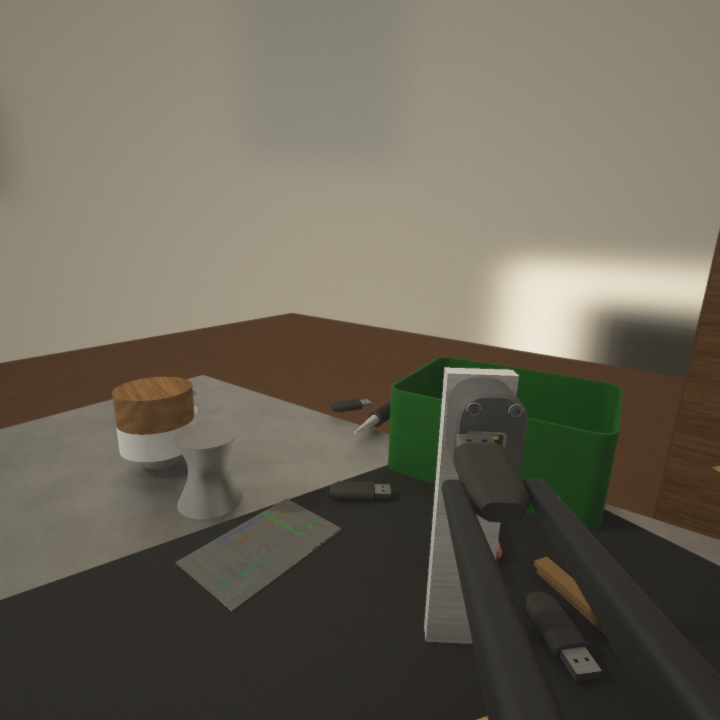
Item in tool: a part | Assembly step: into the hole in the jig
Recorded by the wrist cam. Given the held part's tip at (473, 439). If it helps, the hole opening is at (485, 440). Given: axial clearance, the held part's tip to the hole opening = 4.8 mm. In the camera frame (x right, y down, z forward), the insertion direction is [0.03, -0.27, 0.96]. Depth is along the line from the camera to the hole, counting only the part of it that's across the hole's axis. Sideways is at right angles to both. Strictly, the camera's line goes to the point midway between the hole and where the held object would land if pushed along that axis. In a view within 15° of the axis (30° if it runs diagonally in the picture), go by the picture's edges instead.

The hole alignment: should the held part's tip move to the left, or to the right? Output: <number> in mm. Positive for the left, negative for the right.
-4
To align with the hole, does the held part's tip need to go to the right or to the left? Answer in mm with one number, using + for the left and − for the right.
-4
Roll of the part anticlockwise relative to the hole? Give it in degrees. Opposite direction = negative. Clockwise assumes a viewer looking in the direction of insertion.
2
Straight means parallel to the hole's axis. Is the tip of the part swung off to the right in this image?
Yes.
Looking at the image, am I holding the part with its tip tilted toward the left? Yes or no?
No
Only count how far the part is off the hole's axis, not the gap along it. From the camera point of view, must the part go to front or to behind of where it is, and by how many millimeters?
To behind, 5 mm
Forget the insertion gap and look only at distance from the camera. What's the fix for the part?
Move it away from the camera.
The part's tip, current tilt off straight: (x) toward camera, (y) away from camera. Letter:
y
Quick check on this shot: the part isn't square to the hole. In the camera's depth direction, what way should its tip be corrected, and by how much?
Toward the camera, 2°
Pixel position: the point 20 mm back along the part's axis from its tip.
(484, 466)
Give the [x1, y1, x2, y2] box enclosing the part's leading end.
[456, 433, 491, 445]
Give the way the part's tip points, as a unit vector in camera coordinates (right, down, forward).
[0.07, -0.25, 0.97]
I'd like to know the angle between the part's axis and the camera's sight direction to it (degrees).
26°
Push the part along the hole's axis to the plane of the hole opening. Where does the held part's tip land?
(470, 433)
